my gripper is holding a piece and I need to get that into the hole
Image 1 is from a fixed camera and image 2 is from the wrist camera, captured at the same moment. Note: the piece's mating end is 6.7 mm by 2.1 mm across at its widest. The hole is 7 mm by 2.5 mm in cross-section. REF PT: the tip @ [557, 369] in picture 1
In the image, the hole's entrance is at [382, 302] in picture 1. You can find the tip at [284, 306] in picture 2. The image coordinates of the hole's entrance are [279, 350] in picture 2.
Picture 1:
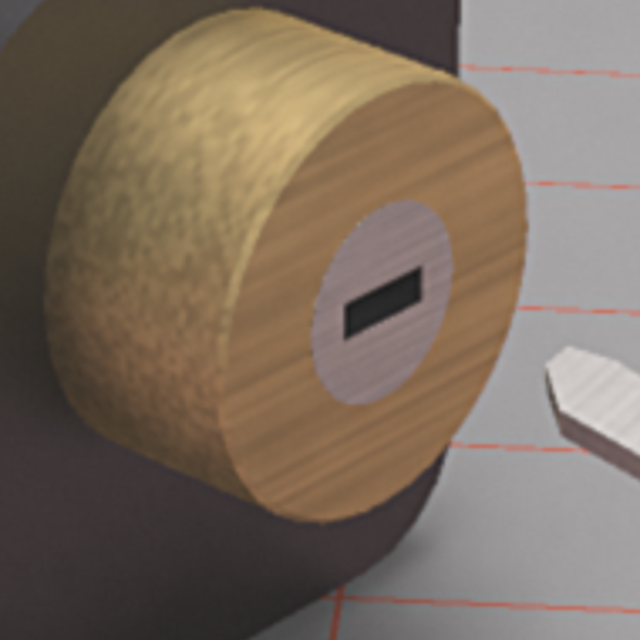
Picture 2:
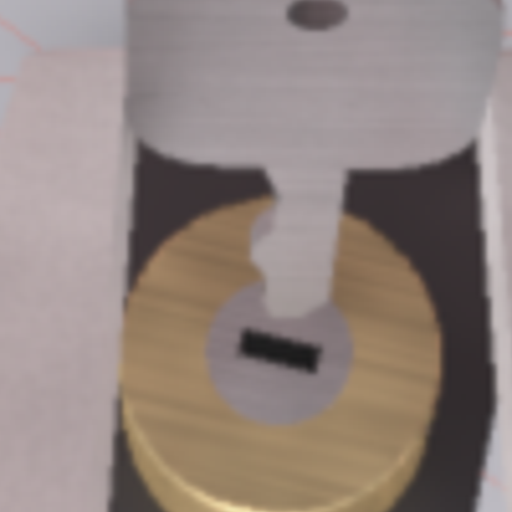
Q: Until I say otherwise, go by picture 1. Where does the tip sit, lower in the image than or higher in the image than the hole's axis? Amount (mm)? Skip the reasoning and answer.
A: higher, 0.2 mm
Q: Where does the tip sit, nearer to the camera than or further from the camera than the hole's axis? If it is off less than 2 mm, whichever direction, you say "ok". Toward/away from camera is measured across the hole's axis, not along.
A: ok
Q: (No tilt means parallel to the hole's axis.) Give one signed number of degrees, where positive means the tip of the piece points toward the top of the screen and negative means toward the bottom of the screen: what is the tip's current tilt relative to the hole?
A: 6.4
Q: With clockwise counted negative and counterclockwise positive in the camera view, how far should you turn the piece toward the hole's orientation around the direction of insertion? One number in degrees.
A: -13.8°
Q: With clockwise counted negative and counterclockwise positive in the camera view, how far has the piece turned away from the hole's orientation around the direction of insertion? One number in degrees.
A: +13.8°
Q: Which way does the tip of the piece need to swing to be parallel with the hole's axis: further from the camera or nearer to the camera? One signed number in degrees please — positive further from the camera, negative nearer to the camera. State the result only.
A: 4.4
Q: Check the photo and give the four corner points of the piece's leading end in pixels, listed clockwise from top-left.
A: [545, 364], [568, 346], [569, 373], [546, 391]
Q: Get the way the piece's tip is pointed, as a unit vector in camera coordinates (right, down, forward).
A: [-0.79, -0.45, 0.42]
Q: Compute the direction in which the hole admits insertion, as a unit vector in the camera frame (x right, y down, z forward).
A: [-0.80, -0.34, 0.49]
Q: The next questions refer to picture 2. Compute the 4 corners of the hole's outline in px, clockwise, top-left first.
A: [243, 327], [322, 346], [315, 374], [236, 354]
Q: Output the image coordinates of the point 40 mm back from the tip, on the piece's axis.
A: [312, 34]
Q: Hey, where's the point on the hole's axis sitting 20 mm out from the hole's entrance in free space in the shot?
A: [283, 272]
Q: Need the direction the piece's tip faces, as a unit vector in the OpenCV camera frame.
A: [-0.06, 0.65, 0.76]
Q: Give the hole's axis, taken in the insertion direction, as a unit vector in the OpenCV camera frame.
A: [-0.03, 0.54, 0.84]
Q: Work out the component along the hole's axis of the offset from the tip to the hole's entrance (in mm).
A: 13.6 mm
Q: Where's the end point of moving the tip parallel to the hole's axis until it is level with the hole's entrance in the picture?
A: [281, 357]
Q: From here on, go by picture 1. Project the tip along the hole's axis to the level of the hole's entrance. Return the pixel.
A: [379, 297]
